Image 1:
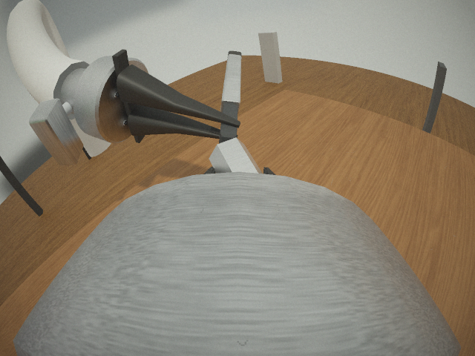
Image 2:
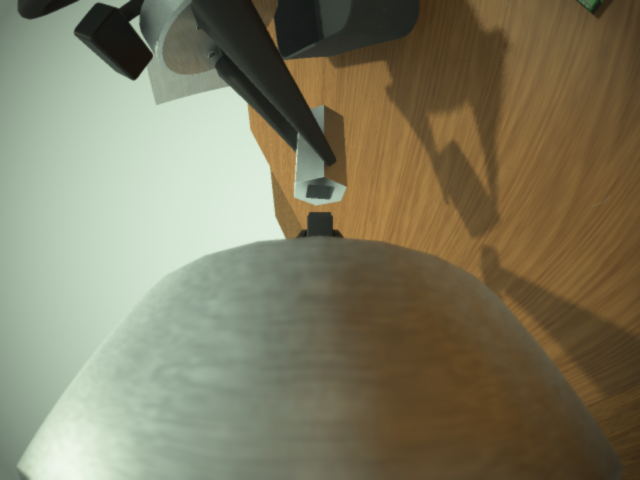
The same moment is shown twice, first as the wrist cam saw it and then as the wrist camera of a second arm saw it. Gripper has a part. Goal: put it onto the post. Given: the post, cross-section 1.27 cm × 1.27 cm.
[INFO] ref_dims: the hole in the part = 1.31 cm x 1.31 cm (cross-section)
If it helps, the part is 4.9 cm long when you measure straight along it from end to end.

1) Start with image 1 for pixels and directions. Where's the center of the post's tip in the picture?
(227, 141)

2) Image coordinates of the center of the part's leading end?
(226, 151)

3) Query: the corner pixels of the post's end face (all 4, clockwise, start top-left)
(221, 135), (235, 137), (233, 146), (220, 144)

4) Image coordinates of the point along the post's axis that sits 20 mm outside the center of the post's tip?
(225, 162)

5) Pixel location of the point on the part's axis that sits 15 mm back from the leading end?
(235, 166)

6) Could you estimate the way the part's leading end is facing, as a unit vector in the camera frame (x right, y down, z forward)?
[-0.44, -0.80, 0.41]

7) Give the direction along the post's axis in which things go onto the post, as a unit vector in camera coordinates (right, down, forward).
[0.03, -0.85, 0.53]

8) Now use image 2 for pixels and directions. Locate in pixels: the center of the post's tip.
(319, 211)

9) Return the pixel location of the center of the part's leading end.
(319, 192)

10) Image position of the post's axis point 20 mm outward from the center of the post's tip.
(319, 172)

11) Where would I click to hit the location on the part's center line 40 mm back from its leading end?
(320, 133)

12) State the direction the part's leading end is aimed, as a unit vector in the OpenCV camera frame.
[-0.01, 0.93, -0.36]

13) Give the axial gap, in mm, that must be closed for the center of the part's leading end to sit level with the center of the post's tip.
9.8 mm

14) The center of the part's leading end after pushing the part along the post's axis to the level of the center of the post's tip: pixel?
(319, 211)

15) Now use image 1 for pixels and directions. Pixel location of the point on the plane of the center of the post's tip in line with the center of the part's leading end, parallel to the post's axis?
(227, 141)

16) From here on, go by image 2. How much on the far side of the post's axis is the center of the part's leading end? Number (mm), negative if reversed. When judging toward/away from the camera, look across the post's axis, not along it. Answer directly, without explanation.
0.1

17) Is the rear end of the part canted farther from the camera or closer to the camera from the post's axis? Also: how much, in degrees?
farther, 28°

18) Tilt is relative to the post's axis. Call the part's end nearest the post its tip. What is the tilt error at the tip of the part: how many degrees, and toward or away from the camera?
28° toward the camera

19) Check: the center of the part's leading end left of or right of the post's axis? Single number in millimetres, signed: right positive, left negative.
-0.1

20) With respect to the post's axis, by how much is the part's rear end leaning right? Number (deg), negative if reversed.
0

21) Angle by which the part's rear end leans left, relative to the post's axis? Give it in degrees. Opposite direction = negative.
0

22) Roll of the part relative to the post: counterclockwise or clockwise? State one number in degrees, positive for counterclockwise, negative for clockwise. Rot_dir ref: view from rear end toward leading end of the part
8
